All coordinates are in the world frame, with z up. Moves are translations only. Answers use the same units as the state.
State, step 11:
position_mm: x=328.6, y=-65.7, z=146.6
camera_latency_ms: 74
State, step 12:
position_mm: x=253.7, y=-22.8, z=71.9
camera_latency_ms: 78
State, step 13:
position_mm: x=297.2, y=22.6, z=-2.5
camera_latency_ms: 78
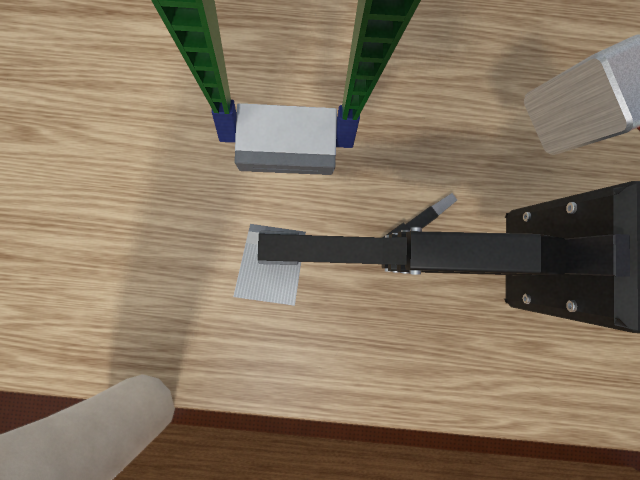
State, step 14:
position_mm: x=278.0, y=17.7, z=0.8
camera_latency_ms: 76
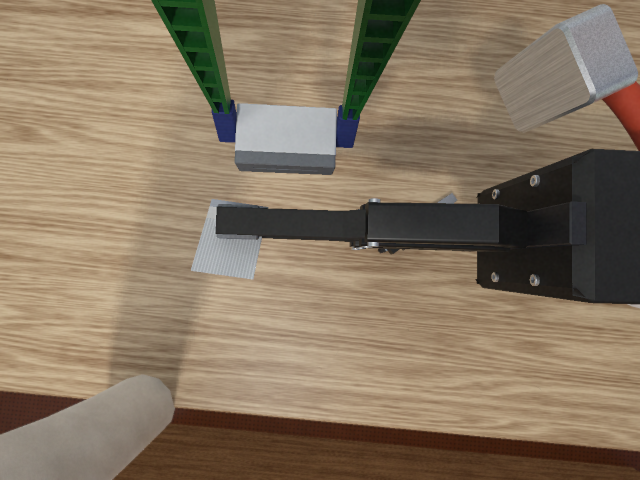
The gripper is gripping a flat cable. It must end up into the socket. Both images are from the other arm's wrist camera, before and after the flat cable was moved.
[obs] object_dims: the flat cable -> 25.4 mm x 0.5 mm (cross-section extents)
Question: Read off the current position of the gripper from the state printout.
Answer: x=278.0, y=17.7, z=0.8
